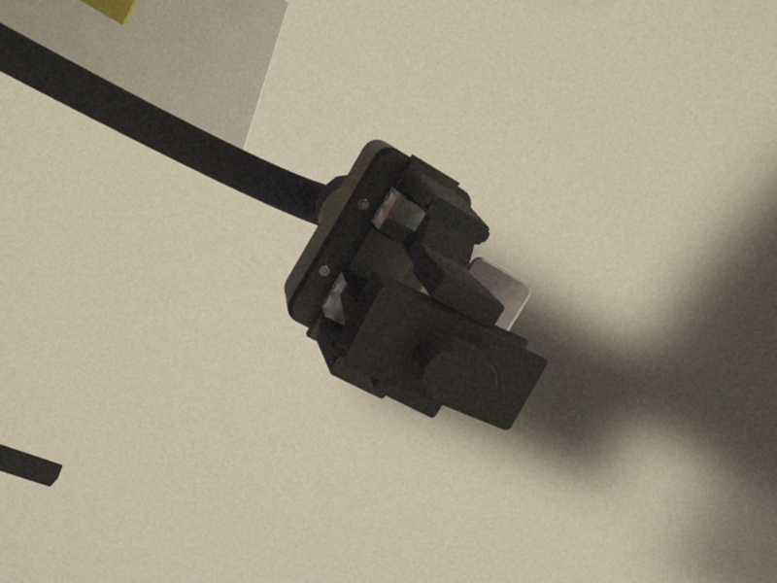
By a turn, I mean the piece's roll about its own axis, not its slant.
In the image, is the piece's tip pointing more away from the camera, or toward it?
Toward
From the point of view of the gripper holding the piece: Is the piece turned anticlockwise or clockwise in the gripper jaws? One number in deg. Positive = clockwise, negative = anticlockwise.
4.3
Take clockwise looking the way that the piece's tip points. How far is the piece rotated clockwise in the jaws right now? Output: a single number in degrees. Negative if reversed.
4.3
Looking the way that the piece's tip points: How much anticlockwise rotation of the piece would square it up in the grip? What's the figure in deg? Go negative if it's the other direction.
4.3
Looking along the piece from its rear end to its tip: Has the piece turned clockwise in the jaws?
Yes
